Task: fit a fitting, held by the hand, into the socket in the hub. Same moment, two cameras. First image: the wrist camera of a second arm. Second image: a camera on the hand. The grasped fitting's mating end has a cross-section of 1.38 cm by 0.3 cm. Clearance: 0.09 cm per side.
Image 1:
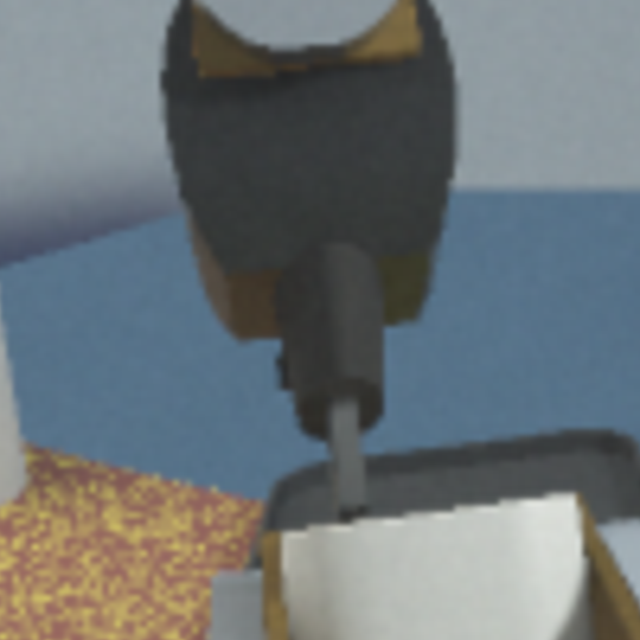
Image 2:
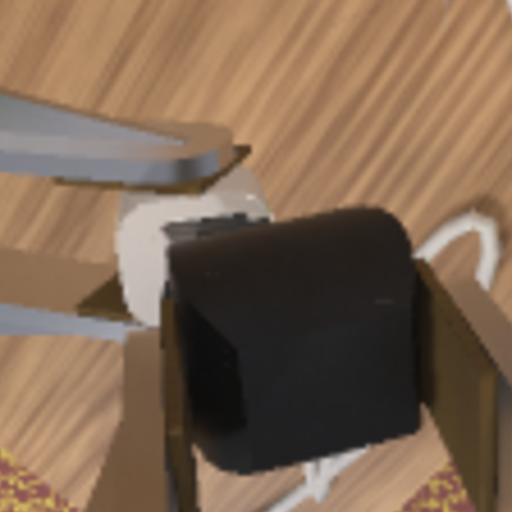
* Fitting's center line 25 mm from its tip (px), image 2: x=266, y=287
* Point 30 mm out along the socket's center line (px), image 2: x=218, y=303
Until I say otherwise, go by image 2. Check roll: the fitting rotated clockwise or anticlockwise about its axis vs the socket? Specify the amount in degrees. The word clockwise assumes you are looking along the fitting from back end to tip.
0°
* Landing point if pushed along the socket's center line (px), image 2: x=232, y=227
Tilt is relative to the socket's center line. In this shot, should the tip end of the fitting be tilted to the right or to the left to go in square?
It should be tilted to the right.
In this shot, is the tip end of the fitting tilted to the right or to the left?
It's tilted to the left.
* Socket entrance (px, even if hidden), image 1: x=354, y=531
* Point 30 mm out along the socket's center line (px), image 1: x=321, y=240
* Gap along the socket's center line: 0.0015 m
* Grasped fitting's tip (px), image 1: x=352, y=518
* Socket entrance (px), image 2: x=206, y=230
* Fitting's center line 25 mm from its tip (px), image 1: x=326, y=291
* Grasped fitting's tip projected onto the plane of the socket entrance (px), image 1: x=353, y=533
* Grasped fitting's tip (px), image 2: x=233, y=230
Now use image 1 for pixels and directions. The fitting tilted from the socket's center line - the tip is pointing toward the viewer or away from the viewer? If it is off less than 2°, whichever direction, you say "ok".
Toward
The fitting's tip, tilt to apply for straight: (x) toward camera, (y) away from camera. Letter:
y
